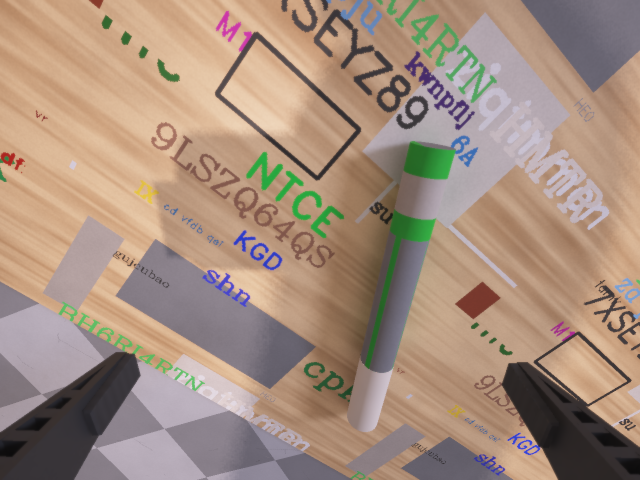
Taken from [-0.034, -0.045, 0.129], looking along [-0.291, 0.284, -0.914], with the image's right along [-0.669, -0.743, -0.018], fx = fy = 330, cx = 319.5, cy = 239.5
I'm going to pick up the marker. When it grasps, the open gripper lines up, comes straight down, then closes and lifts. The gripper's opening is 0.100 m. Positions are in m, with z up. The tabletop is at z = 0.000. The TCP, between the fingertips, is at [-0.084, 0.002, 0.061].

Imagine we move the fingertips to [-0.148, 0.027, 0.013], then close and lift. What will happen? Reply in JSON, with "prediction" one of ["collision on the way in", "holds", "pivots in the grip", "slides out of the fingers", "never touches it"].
{"prediction": "slides out of the fingers"}
